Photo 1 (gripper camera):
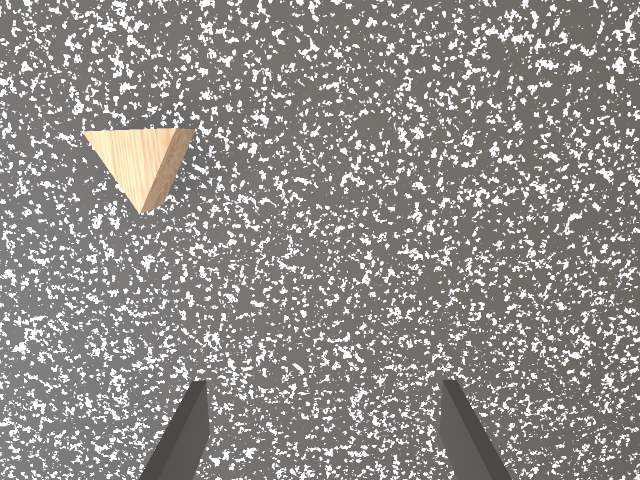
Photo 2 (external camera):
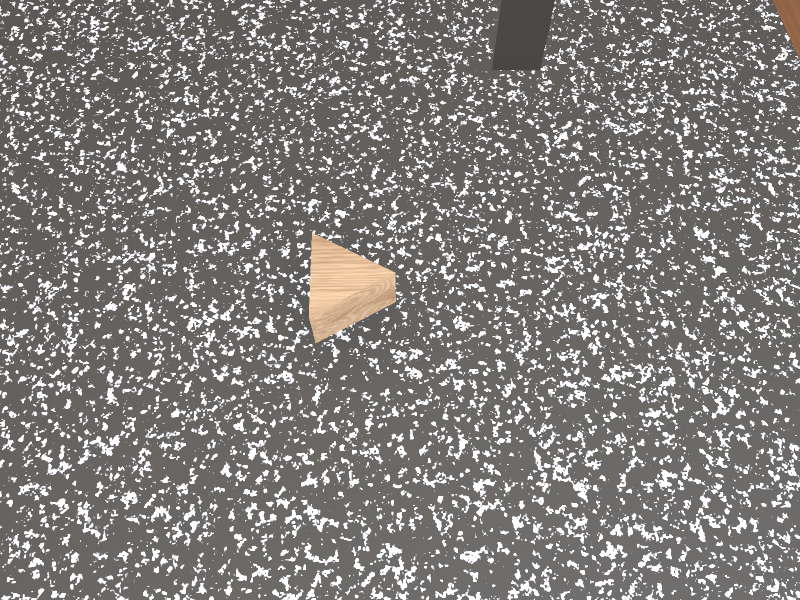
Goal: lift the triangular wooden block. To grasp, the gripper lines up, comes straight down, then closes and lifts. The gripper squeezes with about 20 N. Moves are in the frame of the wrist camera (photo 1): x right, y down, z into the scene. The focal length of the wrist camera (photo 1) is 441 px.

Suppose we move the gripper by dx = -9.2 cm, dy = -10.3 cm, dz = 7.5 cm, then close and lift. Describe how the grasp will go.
It's held firmly, and lifts cleanly.

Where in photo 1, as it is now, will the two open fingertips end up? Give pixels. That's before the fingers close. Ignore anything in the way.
(58, 136) and (208, 135)

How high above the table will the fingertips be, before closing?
2.0 cm
